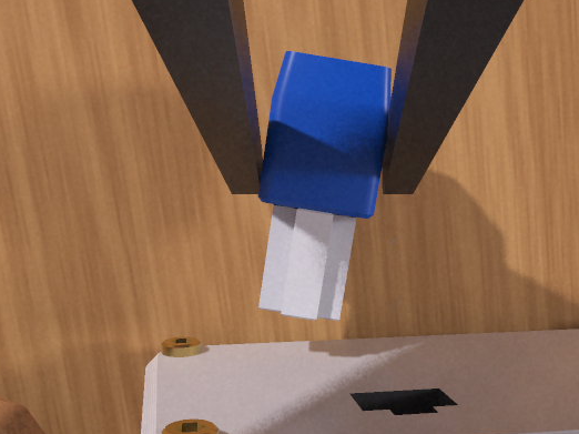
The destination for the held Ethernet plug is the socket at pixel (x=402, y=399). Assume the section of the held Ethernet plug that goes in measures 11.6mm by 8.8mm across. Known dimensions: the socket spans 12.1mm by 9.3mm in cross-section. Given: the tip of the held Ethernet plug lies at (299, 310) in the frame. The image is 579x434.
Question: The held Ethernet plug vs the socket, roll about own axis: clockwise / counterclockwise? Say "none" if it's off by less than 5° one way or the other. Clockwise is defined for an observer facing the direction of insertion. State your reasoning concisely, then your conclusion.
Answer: Across its tip, its midline runs from (259, 304) to (338, 316)
Matched to the socket, that would run from (260, 306) to (337, 315)
So it's rolled about 11° clockwise
So: Clockwise

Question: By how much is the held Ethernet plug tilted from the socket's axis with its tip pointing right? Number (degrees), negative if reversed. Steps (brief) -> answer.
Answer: Tip at (299, 310)
30 mm back along its center line: (332, 100)
If it were straight, that would be at (298, 97)
The difference has a component of 33.4 px right
At about 7.23 px/mm, that's 33.4 / 7.23 = 4.6 mm
Its back end leans asin(4.6 / 30) = 9° that way, so its tip points left
So: -9

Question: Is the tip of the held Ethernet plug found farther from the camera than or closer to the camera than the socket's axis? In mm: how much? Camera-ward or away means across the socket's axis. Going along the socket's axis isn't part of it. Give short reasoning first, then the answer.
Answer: Tip at (299, 310), socket at (402, 399)
Gap along the axis ≈ 7.6 mm
Pushed straight in, it lands at (299, 361)
Its miss has a component of 36.4 px farther from the camera
Scale that way ≈ 2.08 px/mm
Offset = 36.4 / 2.08 = 17.5 mm
So: 17.5 mm farther

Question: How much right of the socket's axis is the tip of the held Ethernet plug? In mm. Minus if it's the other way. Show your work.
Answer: Tip at (299, 310), socket at (402, 399)
Gap along the axis ≈ 7.6 mm
Pushed straight in, it lands at (299, 361)
Its miss has a component of 102.8 px left
Scale that way ≈ 7.34 px/mm
Offset = 102.8 / 7.34 = 14.0 mm
So: -14.0

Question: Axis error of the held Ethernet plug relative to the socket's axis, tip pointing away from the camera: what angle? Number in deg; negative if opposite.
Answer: -1
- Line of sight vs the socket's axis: 72°
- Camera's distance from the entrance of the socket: 10.1 cm
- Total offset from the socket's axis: 22.4 mm
